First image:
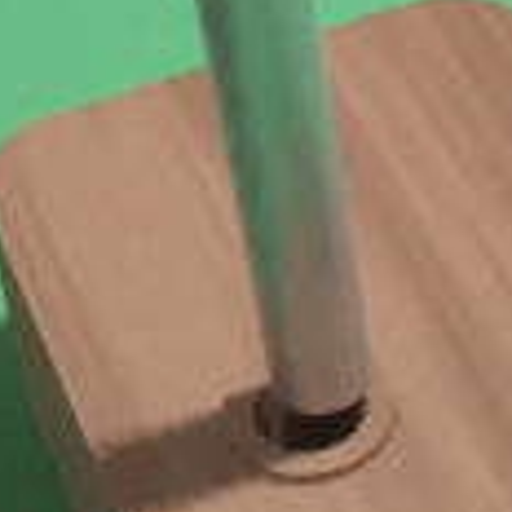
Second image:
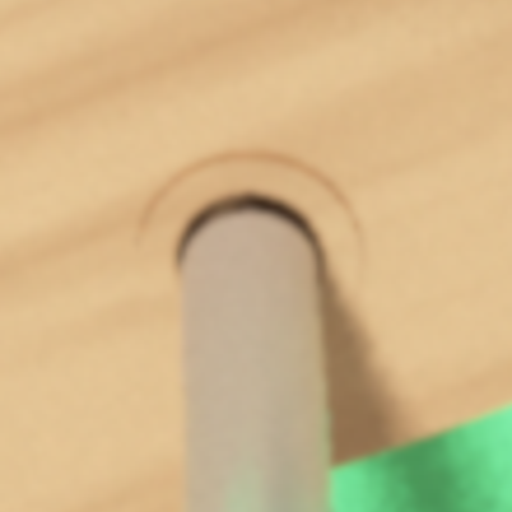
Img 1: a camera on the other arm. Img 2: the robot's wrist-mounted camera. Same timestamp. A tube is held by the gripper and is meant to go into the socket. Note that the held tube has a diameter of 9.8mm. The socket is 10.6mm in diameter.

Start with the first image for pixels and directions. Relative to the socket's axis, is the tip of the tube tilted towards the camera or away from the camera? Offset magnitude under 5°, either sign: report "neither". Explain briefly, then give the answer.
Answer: Tip at (322, 373)
30 mm back along its center line: (281, 148)
If it were straight, that would be at (294, 143)
The difference has a component of 2.9 px towards the camera
At about 7.85 px/mm, that's 2.9 / 7.85 = 0.4 mm
Its rear end leans asin(0.4 / 30) = 1° that way, so its tip points away from the camera
Answer: neither
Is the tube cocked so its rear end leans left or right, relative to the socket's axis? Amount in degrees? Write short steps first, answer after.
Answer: Tip at (322, 373)
30 mm back along its center line: (281, 148)
If it were straight, that would be at (294, 143)
The difference has a component of 13.7 px left
At about 11.48 px/mm, that's 13.7 / 11.48 = 1.2 mm
Its rear end leans asin(1.2 / 30) = 2° that way, so its tip points right
Answer: 2° left
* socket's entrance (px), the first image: (308, 407)
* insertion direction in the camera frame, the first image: [0.02, 0.76, 0.65]
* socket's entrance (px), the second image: (249, 260)
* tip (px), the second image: (248, 271)
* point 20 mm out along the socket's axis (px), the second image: (250, 402)
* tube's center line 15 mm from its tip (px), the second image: (253, 386)
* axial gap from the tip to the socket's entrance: 4.6 mm
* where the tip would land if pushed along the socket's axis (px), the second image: (248, 240)
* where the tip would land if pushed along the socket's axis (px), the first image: (326, 406)
